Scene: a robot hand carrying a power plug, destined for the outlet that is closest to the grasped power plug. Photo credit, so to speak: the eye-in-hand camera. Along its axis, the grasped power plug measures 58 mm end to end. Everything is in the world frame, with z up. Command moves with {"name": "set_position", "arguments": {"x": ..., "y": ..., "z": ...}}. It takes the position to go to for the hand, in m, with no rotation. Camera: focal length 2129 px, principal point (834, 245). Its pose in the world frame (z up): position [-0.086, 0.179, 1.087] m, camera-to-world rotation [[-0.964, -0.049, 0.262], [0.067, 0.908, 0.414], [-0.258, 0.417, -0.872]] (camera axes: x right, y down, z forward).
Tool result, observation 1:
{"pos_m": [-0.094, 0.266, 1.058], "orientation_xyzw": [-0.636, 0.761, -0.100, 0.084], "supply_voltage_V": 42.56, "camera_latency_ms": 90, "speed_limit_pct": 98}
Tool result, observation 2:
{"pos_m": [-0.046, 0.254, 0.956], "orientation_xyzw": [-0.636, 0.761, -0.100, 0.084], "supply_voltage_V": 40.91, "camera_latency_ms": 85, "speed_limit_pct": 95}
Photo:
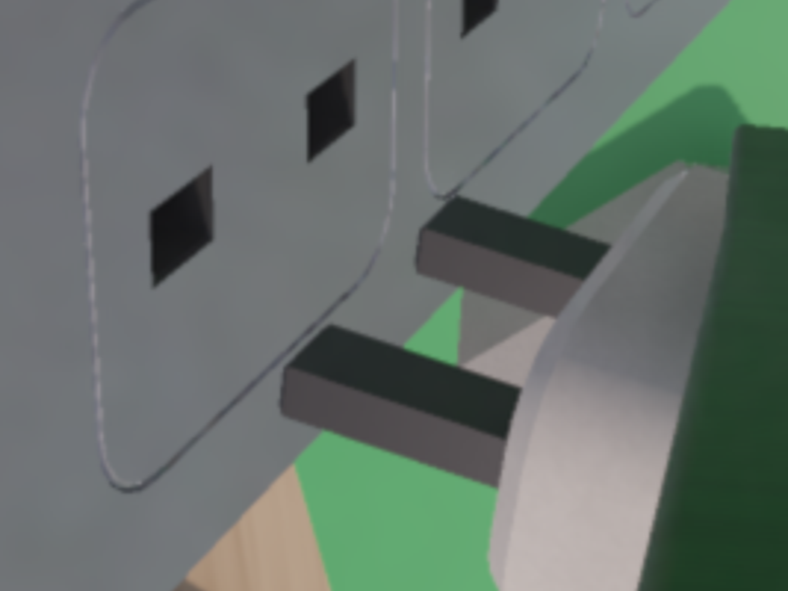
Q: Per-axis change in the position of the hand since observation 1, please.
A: [0.048, -0.012, -0.102]
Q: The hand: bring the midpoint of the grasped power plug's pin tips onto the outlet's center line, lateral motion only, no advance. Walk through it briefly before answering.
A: Now at [-0.046, 0.254, 0.956]
Move by [-0.001, -0.007, -0.003]
x: -0.046 - 0.001 = -0.047
y: 0.254 - 0.007 = 0.247
z: 0.956 - 0.003 = 0.953
So: {"name": "set_position", "arguments": {"x": -0.047, "y": 0.247, "z": 0.953}}
